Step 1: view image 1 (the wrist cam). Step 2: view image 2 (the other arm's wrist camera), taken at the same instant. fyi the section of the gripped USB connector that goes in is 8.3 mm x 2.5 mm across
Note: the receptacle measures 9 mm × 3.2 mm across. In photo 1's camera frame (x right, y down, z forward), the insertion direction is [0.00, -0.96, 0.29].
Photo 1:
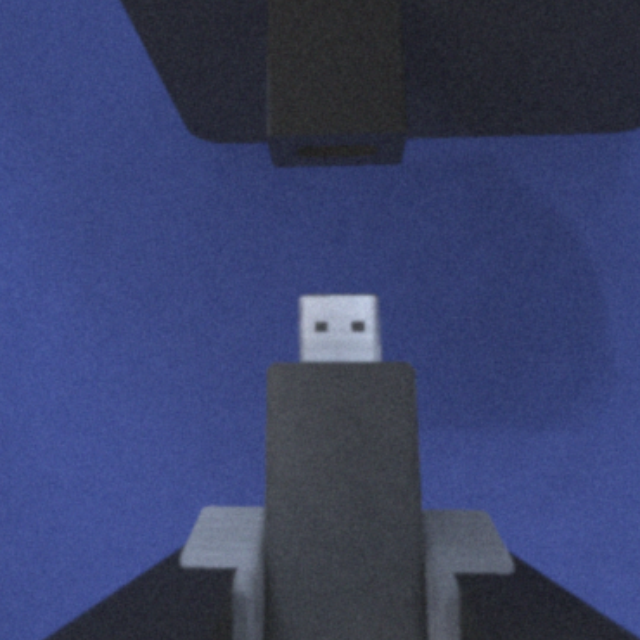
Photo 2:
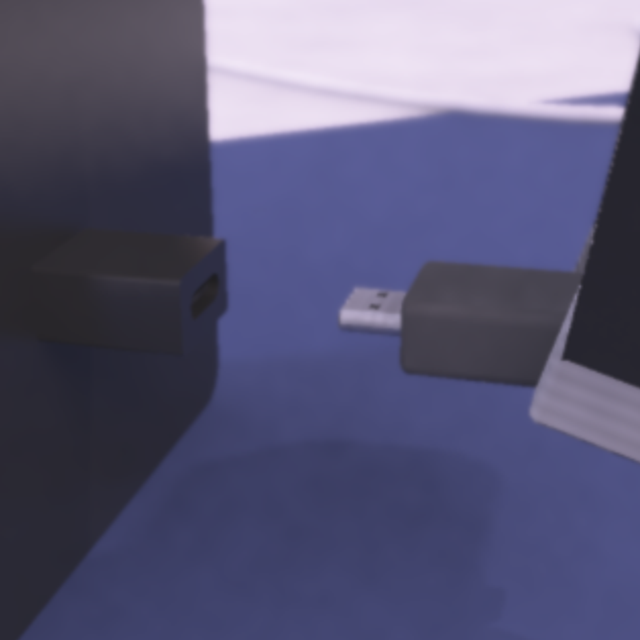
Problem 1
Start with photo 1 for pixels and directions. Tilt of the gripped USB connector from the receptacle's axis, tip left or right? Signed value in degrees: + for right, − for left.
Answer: 0
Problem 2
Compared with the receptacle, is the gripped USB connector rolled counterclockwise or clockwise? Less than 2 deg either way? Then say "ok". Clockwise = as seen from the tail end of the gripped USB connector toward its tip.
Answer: ok
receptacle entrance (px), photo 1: (336, 151)
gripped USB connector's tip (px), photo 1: (339, 295)
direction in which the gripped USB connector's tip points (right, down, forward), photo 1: [0.00, -0.96, 0.29]
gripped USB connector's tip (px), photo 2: (347, 308)
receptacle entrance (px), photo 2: (205, 295)
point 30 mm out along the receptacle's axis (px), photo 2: (480, 321)
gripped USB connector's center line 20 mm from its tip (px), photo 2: (541, 326)
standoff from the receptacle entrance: 16.0 mm
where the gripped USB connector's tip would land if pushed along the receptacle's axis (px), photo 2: (205, 295)
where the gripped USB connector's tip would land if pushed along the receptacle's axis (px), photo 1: (336, 151)
